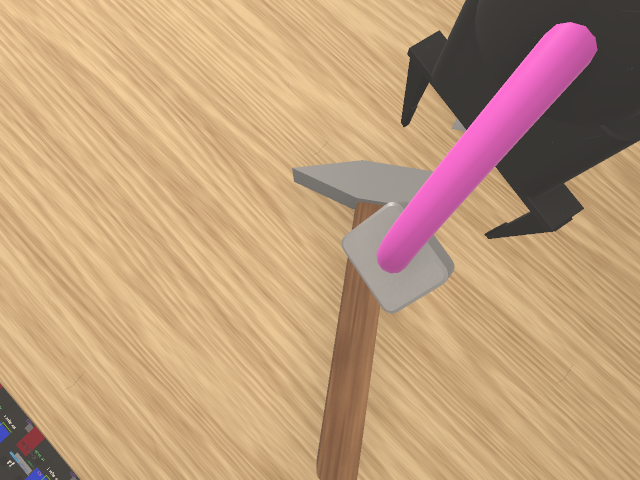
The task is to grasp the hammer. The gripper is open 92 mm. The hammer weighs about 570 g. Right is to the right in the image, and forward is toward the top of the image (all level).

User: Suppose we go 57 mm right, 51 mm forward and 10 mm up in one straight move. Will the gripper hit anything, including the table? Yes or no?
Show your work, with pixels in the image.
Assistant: Path of the gripper's tip: (445, 178) to (526, 103)
Height above the table: 29 mm to 39 mm
Nothing is in the way.
Answer: No
